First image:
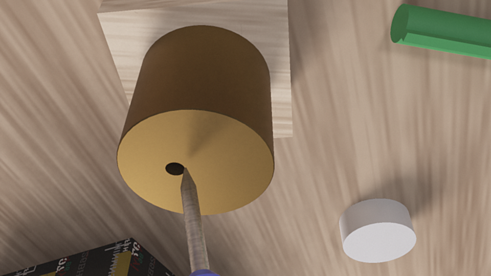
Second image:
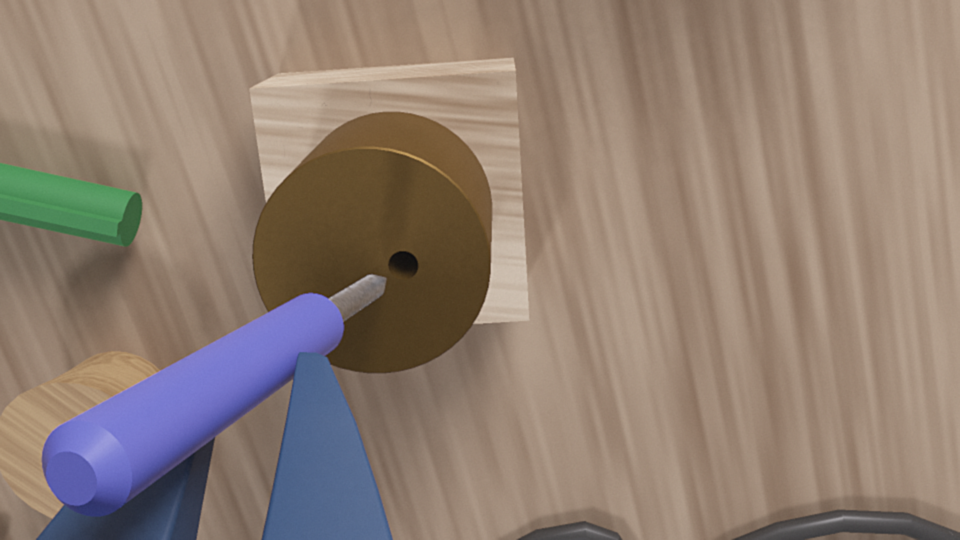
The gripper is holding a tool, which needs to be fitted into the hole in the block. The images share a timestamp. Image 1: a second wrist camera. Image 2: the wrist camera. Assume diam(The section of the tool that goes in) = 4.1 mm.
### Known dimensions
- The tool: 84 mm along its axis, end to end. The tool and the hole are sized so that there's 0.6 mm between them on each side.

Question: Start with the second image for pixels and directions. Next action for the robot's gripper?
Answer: Swing the tool's rear end 13 degrees to the right and 3 degrees further from the camera, pivoting on its tip. Move the tool 2.3 mm to the right and 3.0 mm nearer to the camera. Then slide it straight in.
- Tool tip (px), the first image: (185, 168)
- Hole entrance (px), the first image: (175, 169)
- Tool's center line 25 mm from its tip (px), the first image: (198, 256)
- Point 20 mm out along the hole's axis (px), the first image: (165, 232)
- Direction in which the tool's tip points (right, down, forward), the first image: [-0.20, -0.76, 0.62]
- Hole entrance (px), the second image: (403, 265)
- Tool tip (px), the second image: (384, 279)
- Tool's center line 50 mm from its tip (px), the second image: (252, 363)
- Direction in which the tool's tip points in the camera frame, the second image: [0.22, -0.19, 0.96]
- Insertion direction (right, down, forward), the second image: [0.02, -0.32, 0.95]
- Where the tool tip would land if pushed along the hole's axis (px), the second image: (385, 276)
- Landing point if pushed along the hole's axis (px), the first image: (186, 163)
